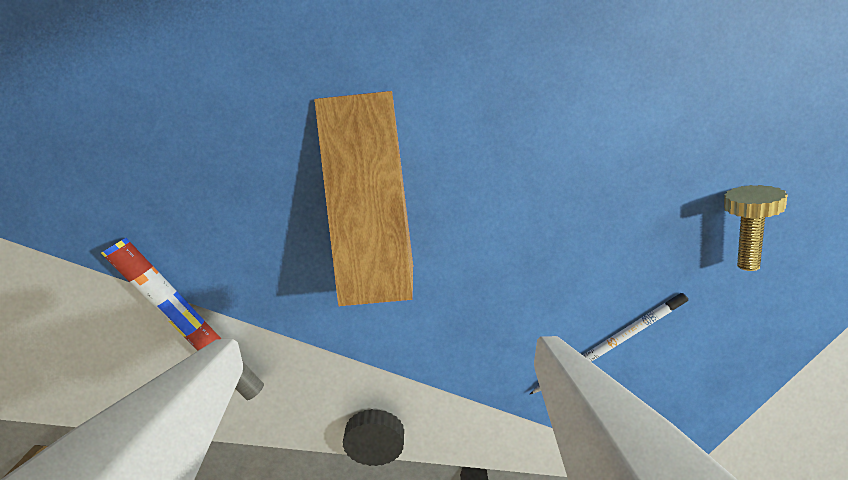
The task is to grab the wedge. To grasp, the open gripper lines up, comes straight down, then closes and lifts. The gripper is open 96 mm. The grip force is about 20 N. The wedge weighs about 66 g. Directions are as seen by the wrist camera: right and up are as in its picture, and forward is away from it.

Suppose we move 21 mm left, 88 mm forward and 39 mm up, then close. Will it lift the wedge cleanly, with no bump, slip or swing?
No

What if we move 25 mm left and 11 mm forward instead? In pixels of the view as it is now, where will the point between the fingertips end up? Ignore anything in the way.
[320, 343]

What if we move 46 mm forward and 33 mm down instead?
[397, 397]
